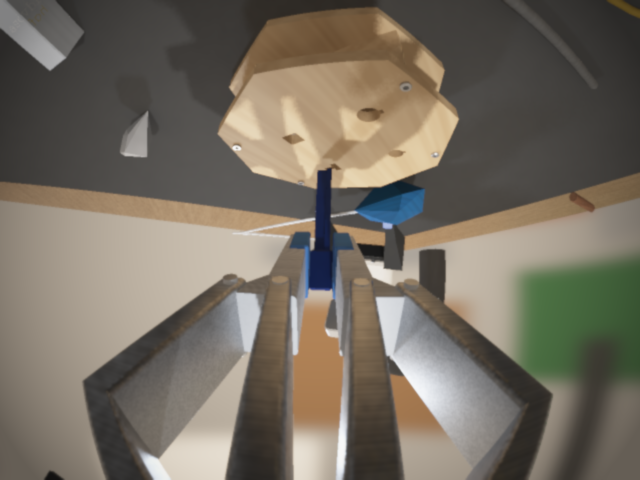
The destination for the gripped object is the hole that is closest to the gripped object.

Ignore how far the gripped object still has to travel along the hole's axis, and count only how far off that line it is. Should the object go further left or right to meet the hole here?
right
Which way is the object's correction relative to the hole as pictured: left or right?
Right
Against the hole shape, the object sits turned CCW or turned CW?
CW
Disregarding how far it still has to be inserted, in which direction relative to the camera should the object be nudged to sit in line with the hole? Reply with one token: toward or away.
away
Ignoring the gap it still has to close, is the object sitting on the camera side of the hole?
Yes
